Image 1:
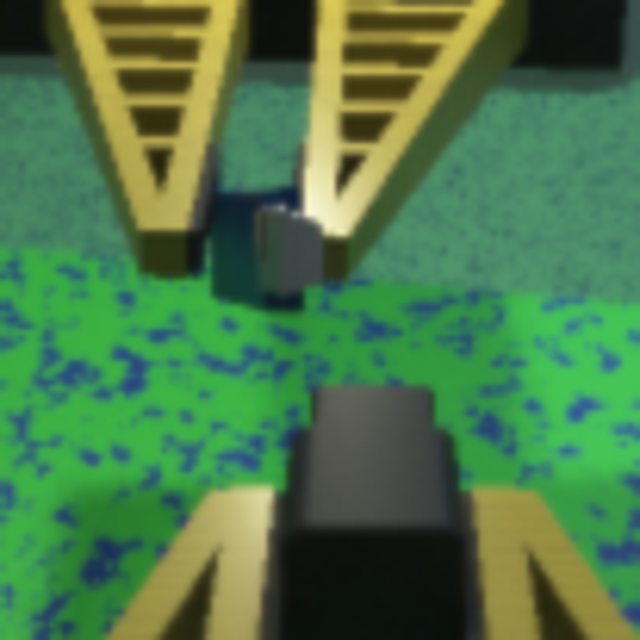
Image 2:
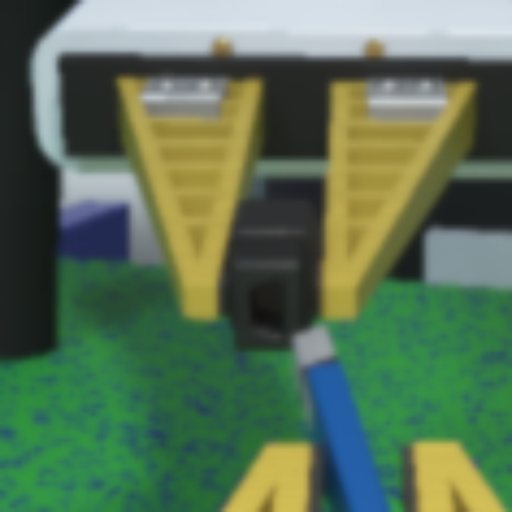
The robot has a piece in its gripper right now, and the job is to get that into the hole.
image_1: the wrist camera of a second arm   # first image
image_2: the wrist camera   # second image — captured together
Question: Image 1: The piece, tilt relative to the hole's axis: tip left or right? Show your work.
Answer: Tip at (301, 252)
30 mm back along its center line: (242, 246)
If it were straight, that would be at (311, 141)
The difference has a component of 64.5 px left
At about 9.16 px/mm, that's 64.5 / 9.16 = 7.0 mm
Its back end leans asin(7.0 / 30) = 13° that way, so its tip points right
=> right

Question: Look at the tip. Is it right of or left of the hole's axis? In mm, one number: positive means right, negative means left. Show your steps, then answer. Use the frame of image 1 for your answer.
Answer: Tip at (301, 252), hole at (372, 458)
Gap along the axis ≈ 26.9 mm
Pushed straight in, it lands at (289, 386)
Its miss has a component of 86.3 px left
Scale that way ≈ 12.29 px/mm
Offset = 86.3 / 12.29 = 7.0 mm
=> -7.0

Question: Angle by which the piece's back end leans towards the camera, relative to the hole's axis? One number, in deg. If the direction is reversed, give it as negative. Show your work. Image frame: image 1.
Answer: Tip at (301, 252)
30 mm back along its center line: (242, 246)
If it were straight, that would be at (311, 141)
The difference has a component of 96.1 px away from the camera
At about 8.49 px/mm, that's 96.1 / 8.49 = 11.3 mm
Its back end leans asin(11.3 / 30) = 22° that way, so its tip points towards the camera
=> -22

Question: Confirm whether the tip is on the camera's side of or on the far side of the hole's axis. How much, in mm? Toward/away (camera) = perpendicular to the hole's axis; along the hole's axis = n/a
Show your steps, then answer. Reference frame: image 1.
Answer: Image 1: tip at (301, 252), hole at (372, 458)
Image 2: tip at (308, 349), hole at (267, 308)
Let g be the gap along the axis, d the offset away from image 1's camera, and s the offset to the right in image 1
s ≈ -7.0 mm
In image 1 it looks 19.2 mm out along the axis: 0.5 g - 0.87 d - 0.04 s = 19.2
In image 2 it looks 4.2 mm out along the axis: 0.41 g + 0.89 d + 0.17 s = 4.2
Solving: g = 26.9 mm, d = -6.3 mm
=> camera's side, 6.3 mm
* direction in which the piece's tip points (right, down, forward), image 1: [0.25, -0.02, -0.97]
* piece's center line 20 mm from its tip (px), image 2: (348, 480)
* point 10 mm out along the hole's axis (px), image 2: (262, 339)
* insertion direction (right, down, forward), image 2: [-0.01, -0.34, 0.94]
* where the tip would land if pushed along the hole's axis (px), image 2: (314, 266)
